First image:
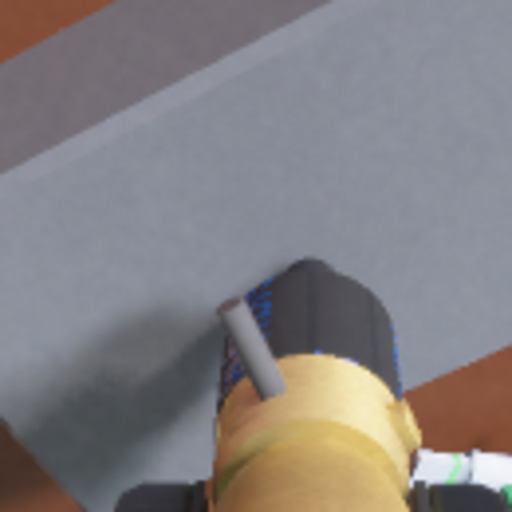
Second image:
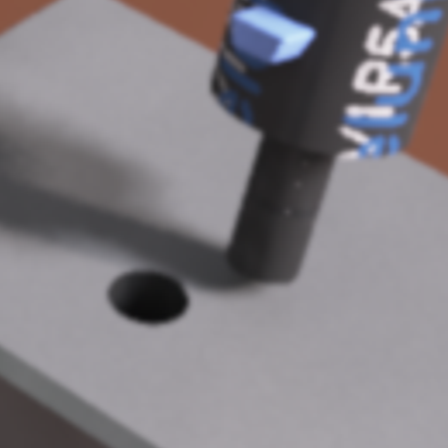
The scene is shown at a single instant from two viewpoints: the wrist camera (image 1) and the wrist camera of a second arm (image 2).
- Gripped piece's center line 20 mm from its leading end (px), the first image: (310, 365)
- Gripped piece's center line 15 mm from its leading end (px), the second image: (306, 120)

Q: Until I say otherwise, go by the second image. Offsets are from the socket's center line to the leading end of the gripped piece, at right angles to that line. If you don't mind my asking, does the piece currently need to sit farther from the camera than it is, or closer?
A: closer

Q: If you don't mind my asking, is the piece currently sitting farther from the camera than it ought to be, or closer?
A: farther
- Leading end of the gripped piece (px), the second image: (261, 266)
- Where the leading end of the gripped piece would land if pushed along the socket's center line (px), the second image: (258, 282)
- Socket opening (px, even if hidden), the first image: (294, 346)

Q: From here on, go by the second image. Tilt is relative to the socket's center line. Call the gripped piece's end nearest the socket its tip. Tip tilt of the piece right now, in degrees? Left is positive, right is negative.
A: +5°

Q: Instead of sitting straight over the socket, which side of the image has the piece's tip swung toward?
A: Left
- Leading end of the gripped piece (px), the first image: (310, 284)

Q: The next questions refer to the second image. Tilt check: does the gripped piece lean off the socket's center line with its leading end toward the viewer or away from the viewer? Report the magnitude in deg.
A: 14° toward
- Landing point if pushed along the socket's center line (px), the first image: (307, 274)
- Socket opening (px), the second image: (148, 297)

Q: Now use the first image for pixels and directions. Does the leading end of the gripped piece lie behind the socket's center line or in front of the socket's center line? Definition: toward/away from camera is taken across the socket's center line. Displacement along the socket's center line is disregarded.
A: In front

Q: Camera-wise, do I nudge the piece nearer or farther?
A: farther
